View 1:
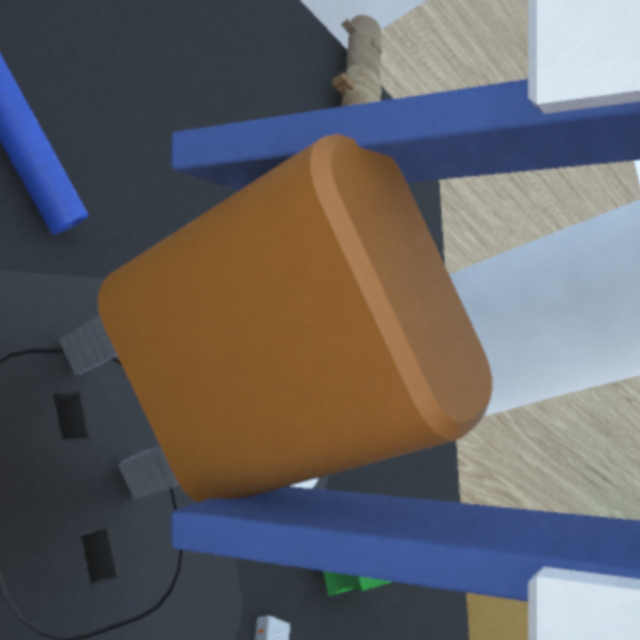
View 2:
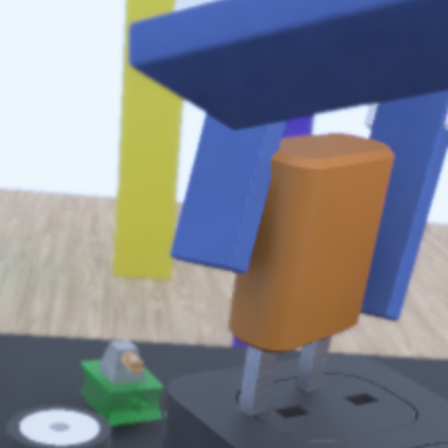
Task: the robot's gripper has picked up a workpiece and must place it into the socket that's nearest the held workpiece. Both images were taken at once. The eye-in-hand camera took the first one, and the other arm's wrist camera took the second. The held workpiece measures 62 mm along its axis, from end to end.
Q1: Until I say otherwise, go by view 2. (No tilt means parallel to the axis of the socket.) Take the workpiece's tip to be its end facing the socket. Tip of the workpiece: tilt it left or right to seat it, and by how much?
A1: Right by 2.4°

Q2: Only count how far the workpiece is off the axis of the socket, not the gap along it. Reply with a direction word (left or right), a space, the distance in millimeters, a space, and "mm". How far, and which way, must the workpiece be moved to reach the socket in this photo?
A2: right 12 mm

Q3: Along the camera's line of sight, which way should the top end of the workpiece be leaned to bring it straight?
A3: Away from the camera

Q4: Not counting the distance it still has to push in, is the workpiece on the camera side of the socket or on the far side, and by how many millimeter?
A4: On the camera side, 2 mm.

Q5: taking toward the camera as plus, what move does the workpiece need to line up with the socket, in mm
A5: -2 mm

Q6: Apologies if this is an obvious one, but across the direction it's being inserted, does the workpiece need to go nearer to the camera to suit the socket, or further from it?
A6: further

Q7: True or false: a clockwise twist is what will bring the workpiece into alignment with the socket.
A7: True

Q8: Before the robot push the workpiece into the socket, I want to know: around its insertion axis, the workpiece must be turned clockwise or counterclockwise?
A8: Clockwise

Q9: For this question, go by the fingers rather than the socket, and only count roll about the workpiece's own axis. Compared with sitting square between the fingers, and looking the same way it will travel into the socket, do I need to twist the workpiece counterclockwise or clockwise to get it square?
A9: clockwise

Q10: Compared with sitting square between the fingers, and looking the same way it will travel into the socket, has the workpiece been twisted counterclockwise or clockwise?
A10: counterclockwise

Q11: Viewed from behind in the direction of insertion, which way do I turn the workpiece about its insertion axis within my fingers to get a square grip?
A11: Clockwise
